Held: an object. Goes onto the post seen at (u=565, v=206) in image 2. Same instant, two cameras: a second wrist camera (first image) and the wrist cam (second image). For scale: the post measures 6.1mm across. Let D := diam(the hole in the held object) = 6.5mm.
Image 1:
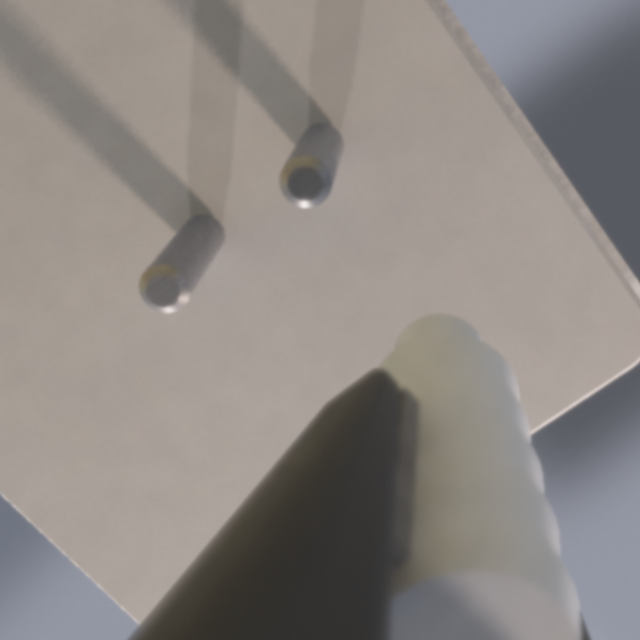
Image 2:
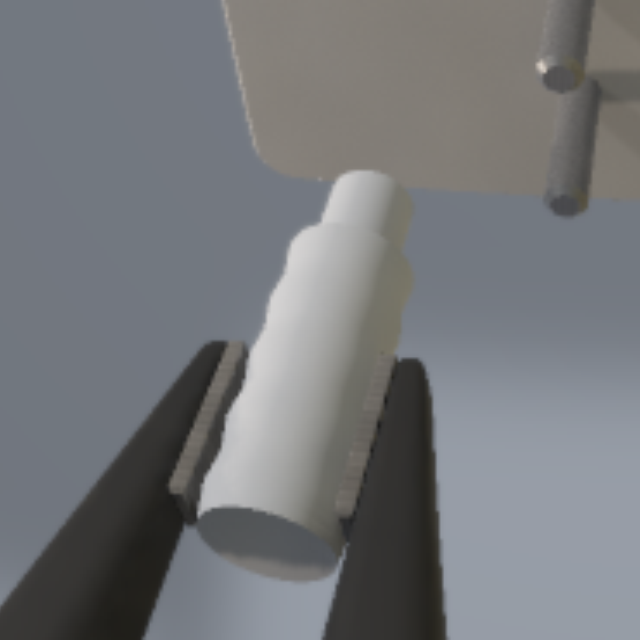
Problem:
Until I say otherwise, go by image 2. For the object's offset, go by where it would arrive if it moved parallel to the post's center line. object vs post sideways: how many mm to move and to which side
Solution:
25.5 mm, right
